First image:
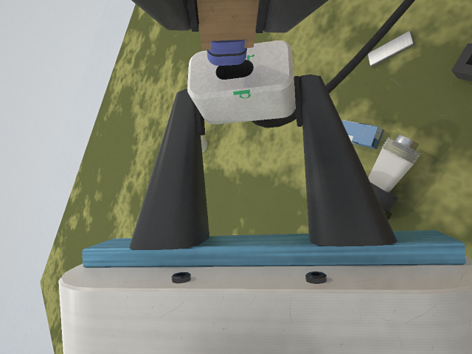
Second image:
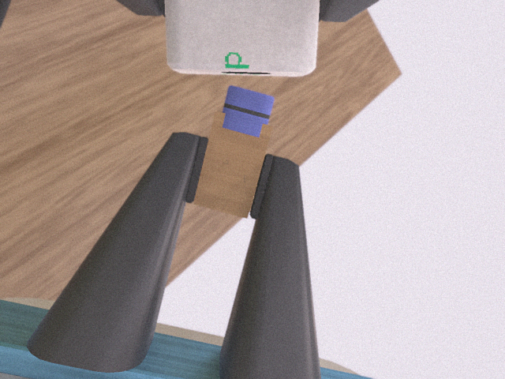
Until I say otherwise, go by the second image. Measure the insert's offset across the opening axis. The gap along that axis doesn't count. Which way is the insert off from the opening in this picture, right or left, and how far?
Right, 1 mm
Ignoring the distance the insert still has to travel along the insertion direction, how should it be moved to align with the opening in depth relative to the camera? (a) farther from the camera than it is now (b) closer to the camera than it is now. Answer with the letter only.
b
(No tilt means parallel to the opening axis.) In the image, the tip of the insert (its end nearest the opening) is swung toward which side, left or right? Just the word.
right
